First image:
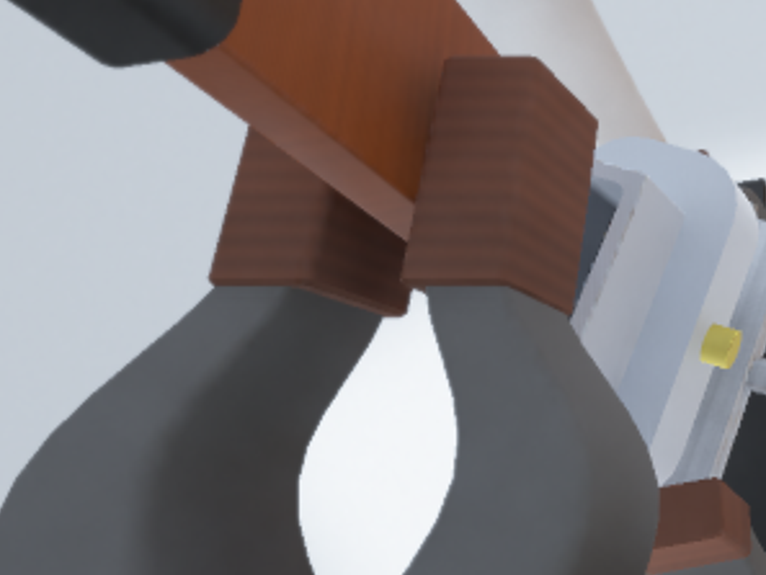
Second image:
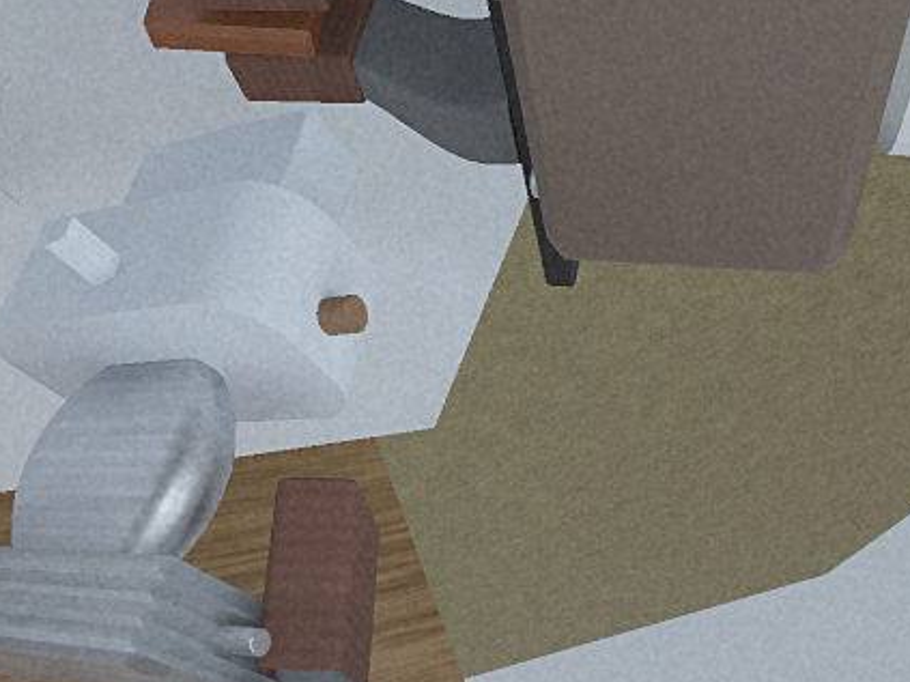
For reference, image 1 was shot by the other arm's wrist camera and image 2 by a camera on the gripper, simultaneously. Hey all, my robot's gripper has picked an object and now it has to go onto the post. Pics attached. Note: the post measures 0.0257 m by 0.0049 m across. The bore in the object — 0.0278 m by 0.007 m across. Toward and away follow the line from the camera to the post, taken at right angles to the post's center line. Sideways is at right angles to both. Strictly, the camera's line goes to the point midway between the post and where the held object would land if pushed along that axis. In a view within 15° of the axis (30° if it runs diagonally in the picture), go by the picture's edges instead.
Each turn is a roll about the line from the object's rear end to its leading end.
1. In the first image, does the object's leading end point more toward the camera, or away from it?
Toward
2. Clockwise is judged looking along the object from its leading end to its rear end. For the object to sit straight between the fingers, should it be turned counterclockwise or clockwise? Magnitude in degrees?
Counterclockwise, 25°
